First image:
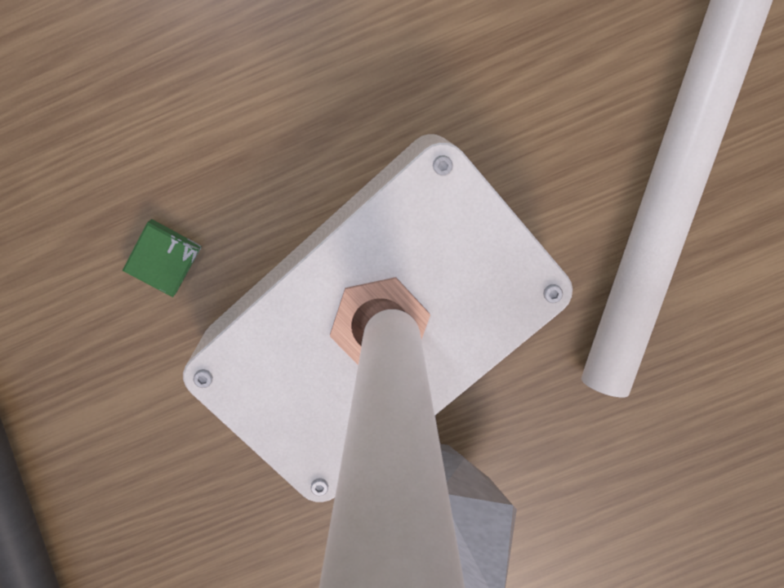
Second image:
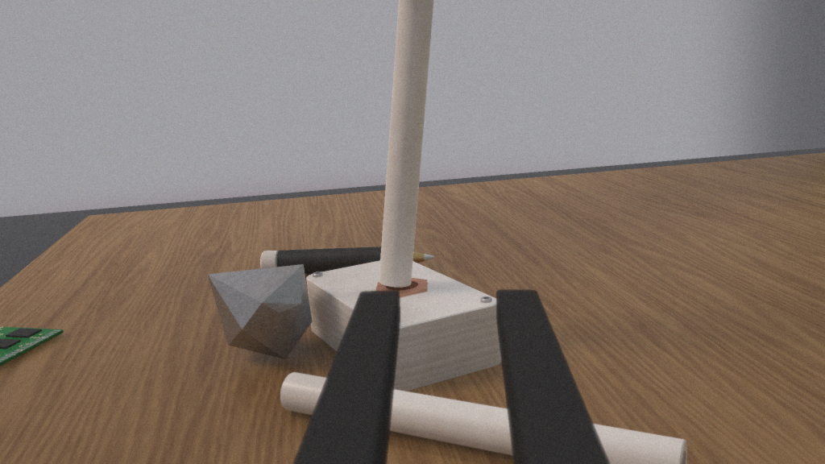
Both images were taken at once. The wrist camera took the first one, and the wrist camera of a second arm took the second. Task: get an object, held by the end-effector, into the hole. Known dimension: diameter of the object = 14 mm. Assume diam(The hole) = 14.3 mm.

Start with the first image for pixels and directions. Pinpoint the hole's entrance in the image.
[380, 325]
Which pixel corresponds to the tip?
[392, 337]
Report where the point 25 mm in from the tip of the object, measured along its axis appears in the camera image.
[392, 363]
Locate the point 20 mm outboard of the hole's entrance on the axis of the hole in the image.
[383, 355]
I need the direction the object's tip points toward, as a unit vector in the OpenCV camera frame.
[0.00, -0.16, 0.99]
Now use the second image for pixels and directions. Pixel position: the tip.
[394, 282]
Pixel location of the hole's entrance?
[401, 285]
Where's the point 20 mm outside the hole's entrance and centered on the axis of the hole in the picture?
[399, 240]
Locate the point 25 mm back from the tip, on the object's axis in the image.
[399, 226]
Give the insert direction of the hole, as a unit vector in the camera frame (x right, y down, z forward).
[0.06, 0.97, 0.23]
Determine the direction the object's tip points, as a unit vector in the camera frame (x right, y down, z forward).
[-0.08, 0.97, 0.21]
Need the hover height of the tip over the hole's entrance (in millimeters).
2
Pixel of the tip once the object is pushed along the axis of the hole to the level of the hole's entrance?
[395, 287]
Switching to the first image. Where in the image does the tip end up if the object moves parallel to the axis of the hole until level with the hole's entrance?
[391, 334]
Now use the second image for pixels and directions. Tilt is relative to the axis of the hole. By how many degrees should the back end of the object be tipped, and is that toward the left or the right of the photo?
8°, toward the left.
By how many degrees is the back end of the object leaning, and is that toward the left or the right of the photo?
8°, toward the right.
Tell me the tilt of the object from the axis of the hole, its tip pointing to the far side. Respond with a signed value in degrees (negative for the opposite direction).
-1
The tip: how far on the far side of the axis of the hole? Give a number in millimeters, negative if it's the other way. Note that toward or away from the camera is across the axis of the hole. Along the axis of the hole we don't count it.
-2
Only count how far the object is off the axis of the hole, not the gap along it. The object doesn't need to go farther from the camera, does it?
Yes, it does.
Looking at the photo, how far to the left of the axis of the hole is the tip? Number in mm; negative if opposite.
3
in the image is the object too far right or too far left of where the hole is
too far left
